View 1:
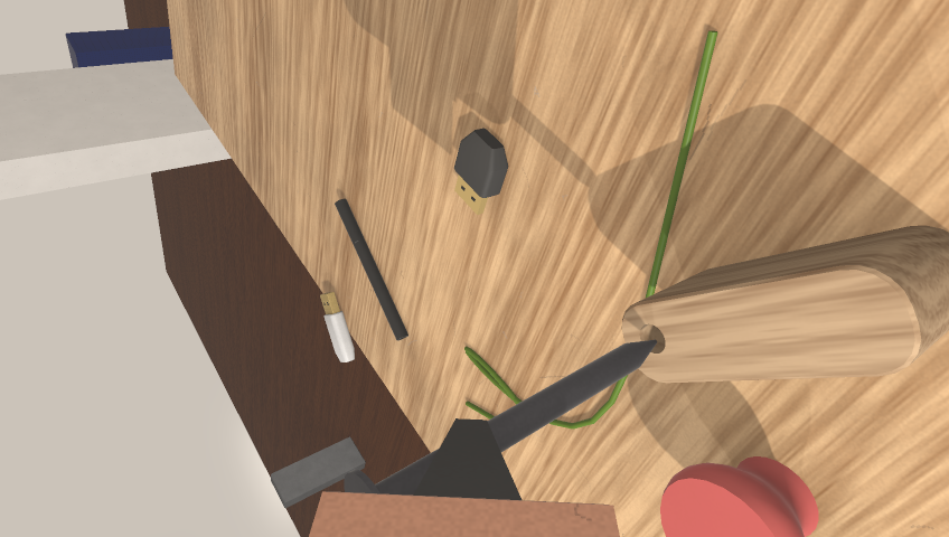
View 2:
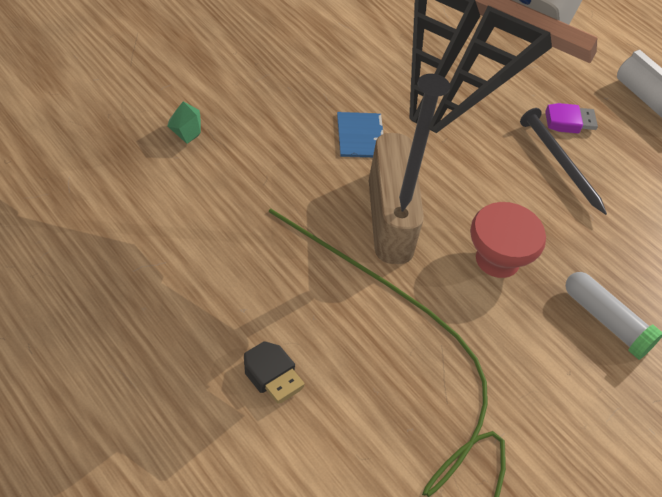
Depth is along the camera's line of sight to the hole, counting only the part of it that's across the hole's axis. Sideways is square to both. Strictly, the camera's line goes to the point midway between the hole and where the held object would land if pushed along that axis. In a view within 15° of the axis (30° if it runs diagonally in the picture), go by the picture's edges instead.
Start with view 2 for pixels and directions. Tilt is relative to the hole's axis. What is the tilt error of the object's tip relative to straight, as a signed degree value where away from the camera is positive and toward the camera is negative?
-3°

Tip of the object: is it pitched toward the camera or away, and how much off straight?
Toward, 3°

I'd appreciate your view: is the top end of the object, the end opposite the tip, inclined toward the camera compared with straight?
No

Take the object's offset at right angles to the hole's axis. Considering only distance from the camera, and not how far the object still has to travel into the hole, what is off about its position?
It is too far from the camera

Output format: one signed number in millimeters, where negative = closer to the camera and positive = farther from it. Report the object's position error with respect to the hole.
0.9
